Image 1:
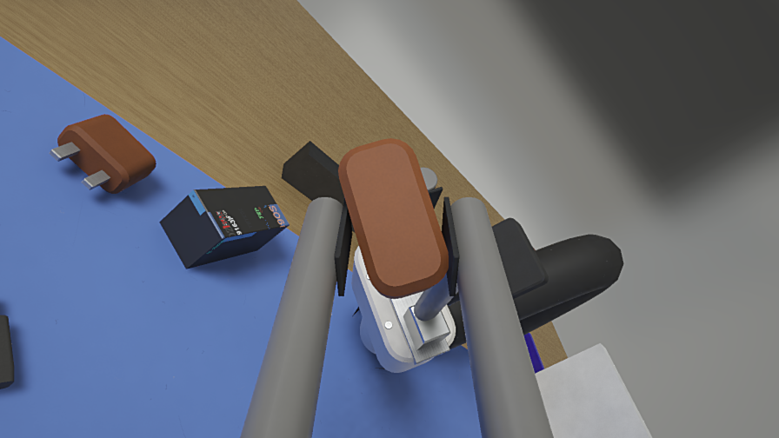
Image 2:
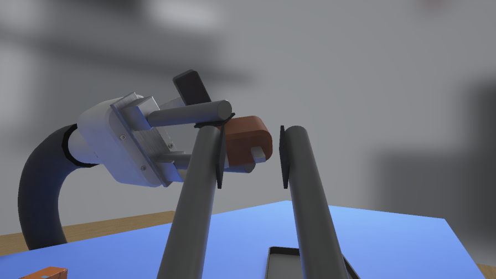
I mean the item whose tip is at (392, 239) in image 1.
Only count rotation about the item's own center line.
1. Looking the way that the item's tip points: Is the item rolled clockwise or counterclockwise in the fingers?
counterclockwise
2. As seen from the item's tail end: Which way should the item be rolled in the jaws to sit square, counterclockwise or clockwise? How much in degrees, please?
17° clockwise
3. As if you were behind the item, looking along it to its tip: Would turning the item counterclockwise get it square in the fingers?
no
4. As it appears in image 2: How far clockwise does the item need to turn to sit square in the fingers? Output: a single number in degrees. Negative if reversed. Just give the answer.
-17
